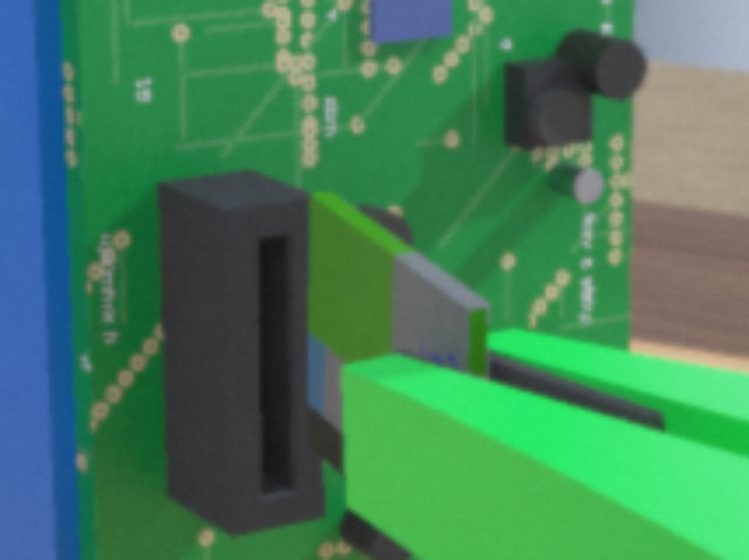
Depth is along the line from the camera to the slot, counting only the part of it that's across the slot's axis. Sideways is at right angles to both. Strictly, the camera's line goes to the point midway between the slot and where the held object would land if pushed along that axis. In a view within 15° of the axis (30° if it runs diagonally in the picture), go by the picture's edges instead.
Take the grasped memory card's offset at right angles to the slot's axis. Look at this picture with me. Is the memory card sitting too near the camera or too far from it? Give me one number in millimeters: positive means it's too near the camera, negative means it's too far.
+6.4 mm
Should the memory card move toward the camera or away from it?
away
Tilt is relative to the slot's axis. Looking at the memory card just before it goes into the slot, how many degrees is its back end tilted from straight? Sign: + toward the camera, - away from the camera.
+3°
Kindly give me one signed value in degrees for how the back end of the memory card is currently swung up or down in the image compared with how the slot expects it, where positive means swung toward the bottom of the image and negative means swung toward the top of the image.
+7°
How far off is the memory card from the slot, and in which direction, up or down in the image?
5.7 mm up
